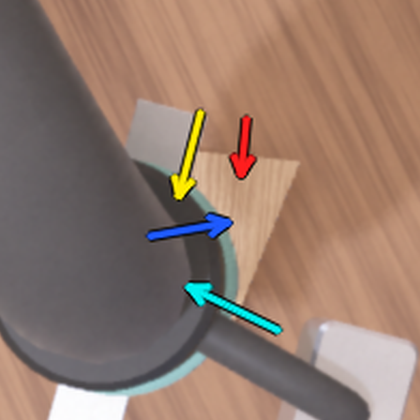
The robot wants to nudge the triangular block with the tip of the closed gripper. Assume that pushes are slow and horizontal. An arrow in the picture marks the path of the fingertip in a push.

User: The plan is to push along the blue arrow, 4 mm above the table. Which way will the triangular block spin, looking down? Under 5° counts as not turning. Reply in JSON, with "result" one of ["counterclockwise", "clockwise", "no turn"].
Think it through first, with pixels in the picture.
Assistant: The push goes from [150, 236] to [227, 222].
In the picture, it goes mostly right.
The center of mass is at [235, 221].
The push's line passes through the center of mass.
Pushing right, through the center of mass, slides it with almost no turn.
Answer: {"result": "no turn"}
